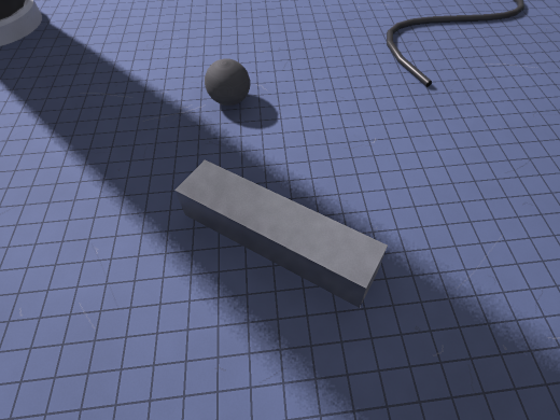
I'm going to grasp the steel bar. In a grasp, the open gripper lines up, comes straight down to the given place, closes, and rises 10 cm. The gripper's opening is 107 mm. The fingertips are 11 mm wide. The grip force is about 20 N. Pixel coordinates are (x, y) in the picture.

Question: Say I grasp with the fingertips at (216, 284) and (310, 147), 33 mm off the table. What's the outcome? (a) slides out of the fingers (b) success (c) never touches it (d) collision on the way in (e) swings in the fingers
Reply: c
